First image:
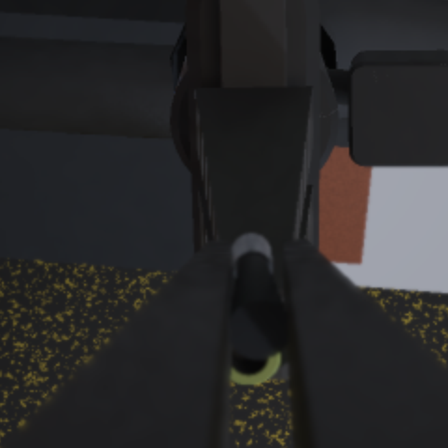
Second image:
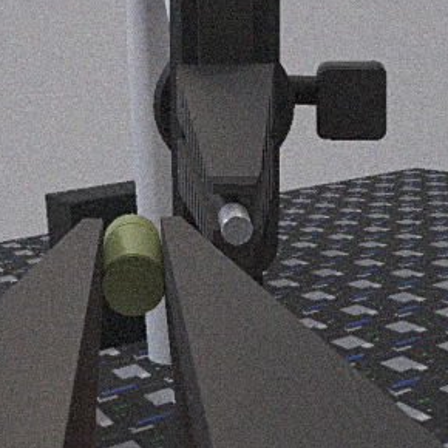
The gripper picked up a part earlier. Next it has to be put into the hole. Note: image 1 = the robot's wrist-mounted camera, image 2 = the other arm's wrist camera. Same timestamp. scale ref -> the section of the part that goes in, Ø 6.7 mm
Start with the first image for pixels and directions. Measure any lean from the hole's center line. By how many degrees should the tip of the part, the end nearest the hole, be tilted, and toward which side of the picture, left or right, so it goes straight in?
2.3° to the right

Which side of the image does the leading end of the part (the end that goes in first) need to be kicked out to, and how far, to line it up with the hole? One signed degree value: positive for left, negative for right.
-2.3°

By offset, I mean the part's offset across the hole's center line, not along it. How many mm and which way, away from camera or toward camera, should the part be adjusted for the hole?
22.5 mm away from the camera.

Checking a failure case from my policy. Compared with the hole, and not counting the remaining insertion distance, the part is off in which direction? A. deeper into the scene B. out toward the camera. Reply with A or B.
B

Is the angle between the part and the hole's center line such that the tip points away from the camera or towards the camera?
away

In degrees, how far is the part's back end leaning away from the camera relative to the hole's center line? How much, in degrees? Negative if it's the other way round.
-2.1
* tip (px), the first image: (250, 250)
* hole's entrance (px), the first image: (248, 357)
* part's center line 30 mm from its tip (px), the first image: (259, 326)
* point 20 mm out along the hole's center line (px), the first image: (248, 419)
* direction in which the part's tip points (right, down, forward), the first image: [-0.05, -0.23, 0.97]
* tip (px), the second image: (237, 230)
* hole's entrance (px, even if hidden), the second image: (132, 240)
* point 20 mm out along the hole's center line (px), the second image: (131, 213)
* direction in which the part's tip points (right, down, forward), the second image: [-0.02, 0.20, -0.98]
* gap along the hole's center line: 2.4 mm
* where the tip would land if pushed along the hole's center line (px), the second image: (238, 234)
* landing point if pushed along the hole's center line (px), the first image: (250, 245)
